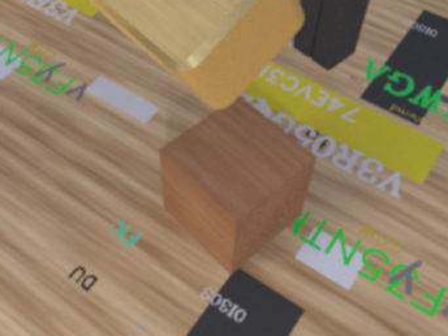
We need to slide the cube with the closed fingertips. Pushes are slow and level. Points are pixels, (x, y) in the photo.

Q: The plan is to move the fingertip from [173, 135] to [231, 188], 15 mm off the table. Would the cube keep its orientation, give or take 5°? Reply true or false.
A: true
